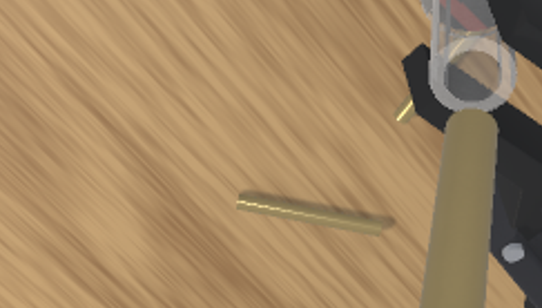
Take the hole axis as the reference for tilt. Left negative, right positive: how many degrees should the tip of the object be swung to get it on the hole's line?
-3.3°
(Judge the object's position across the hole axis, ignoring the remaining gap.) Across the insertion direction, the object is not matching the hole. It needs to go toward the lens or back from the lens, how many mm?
Toward the lens, 2.4 mm.
